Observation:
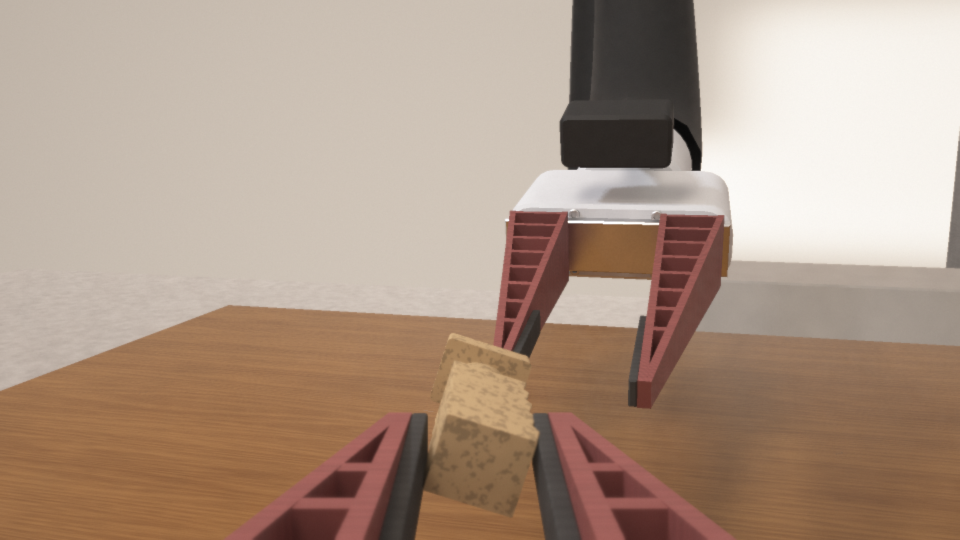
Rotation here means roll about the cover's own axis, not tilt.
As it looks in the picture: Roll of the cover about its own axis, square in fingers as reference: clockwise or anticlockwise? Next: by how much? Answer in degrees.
clockwise, 18°

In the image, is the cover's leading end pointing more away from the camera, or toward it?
away

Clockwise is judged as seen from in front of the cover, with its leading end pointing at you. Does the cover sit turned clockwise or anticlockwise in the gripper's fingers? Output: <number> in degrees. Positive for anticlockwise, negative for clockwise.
18

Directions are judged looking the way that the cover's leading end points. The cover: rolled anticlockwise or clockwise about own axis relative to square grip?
clockwise
